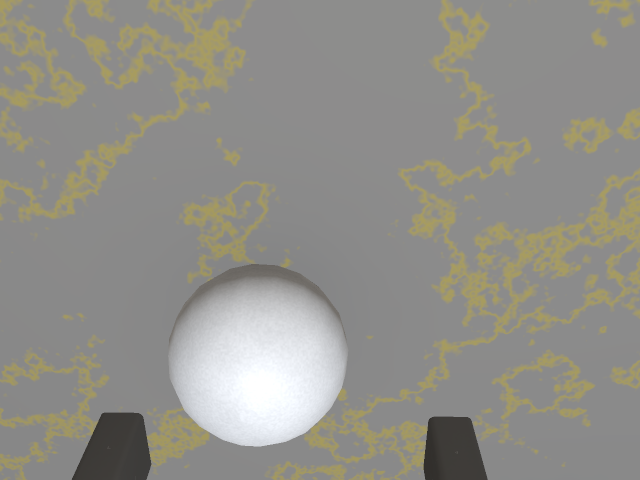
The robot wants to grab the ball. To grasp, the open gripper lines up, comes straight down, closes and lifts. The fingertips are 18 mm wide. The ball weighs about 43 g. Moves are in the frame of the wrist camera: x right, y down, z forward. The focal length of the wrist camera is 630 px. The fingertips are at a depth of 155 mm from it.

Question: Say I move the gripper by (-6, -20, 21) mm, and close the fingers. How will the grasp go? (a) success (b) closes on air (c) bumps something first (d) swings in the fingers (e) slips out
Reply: a

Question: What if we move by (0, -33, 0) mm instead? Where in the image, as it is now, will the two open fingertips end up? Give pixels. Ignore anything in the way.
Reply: (148, 302) and (425, 305)

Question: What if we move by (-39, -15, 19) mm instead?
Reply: (24, 363) and (270, 366)

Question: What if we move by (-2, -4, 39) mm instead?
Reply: (176, 386) and (397, 389)
